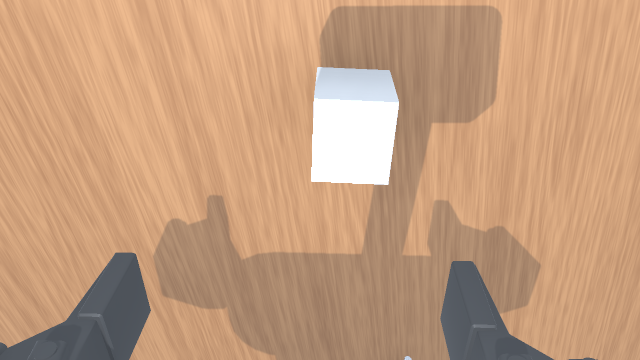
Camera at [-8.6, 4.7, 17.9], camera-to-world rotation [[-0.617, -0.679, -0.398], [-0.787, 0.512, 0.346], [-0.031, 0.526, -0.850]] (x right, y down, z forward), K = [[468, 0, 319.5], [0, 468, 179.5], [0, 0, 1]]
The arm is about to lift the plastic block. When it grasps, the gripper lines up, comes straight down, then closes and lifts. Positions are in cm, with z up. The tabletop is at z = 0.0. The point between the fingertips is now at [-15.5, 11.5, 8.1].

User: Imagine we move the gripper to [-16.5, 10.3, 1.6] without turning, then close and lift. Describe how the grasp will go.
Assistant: It's held firmly, and lifts cleanly.

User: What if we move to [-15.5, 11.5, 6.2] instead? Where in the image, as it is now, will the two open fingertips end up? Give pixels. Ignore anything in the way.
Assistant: [165, 240] and [433, 246]

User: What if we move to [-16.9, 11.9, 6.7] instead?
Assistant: [182, 281] and [447, 288]

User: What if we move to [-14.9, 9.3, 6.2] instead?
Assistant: [199, 194] and [486, 200]

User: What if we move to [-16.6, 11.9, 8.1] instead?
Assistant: [163, 310] and [452, 318]

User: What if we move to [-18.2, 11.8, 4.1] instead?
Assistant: [229, 251] and [453, 257]
